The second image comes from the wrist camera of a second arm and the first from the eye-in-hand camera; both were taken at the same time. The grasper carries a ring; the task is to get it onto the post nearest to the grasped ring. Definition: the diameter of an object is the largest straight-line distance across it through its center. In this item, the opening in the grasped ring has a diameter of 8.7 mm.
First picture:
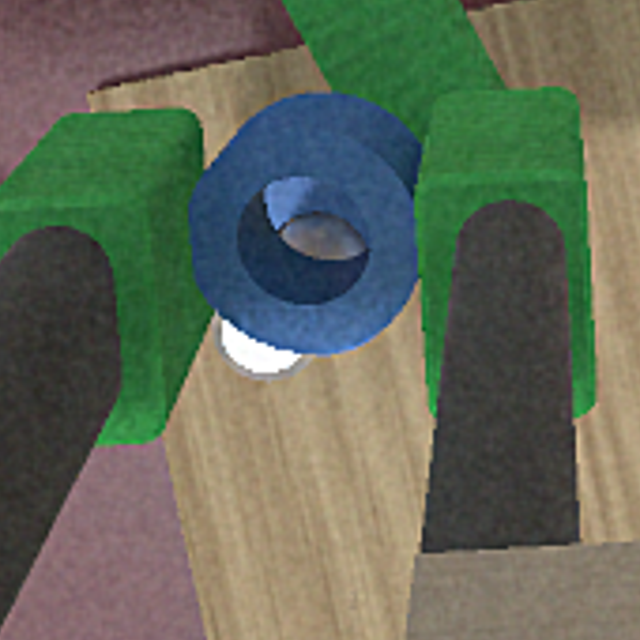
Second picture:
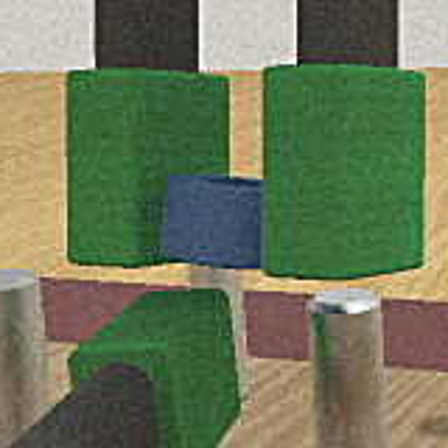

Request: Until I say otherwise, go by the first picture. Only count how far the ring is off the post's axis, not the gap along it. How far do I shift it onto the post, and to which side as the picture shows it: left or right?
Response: 5 mm to the left

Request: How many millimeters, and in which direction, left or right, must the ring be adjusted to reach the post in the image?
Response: 5 mm, left

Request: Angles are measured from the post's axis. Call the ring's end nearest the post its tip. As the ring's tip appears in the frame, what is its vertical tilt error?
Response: Tip tilted up

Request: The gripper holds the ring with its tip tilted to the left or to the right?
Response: The tip is tilted to the right.

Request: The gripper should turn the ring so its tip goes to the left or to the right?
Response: So the tip goes to the left.

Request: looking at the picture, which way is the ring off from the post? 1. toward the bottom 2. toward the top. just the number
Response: 2
